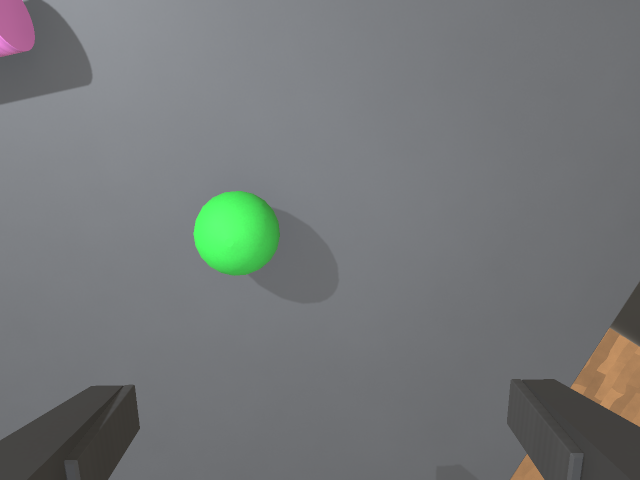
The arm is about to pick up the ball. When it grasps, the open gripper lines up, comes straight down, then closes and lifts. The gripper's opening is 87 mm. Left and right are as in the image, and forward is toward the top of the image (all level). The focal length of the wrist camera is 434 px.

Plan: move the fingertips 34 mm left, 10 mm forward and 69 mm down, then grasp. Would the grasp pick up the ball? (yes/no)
no

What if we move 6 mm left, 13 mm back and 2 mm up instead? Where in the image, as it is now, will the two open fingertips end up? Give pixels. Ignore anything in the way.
(113, 460) and (481, 455)

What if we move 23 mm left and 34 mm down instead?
(109, 341) and (388, 337)

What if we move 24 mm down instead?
(172, 356) and (472, 352)

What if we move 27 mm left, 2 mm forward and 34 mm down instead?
(96, 334) and (376, 330)

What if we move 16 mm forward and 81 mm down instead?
(215, 254) and (427, 251)

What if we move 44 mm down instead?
(191, 328) and (452, 324)
